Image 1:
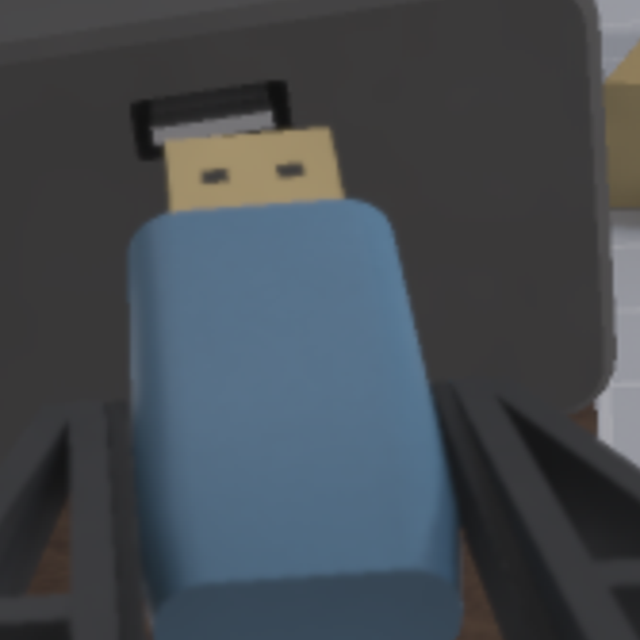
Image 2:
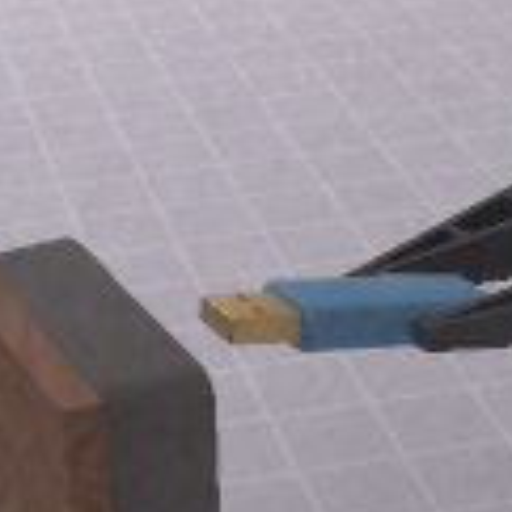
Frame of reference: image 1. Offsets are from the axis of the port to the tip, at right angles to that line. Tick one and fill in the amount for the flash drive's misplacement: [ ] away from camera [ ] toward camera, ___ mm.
Toward camera, 1 mm
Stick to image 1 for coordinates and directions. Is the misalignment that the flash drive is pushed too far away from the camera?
No
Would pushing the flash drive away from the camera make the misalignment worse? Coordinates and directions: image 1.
No
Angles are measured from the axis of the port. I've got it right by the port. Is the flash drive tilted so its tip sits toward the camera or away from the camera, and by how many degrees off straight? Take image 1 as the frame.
Tip toward the camera, 11.2°
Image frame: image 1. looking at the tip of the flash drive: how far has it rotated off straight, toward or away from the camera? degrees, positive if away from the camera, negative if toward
-11.2°
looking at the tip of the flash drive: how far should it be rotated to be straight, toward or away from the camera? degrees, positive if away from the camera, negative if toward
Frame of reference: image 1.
+11.2°
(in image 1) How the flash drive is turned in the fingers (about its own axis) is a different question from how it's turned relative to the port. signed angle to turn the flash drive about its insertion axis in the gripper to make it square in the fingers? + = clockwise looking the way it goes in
+2.5°
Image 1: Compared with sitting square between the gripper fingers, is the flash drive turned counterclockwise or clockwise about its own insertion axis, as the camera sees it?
Counterclockwise
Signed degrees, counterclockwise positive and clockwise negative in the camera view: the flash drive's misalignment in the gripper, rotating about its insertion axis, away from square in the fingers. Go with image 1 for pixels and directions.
2.5°
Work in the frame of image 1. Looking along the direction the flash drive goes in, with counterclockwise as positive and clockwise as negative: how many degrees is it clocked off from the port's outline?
-4.2°
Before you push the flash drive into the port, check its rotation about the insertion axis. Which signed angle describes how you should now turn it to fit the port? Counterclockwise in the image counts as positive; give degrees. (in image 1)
+4.2°
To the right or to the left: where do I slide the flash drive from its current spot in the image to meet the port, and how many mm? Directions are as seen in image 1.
To the left, 2 mm
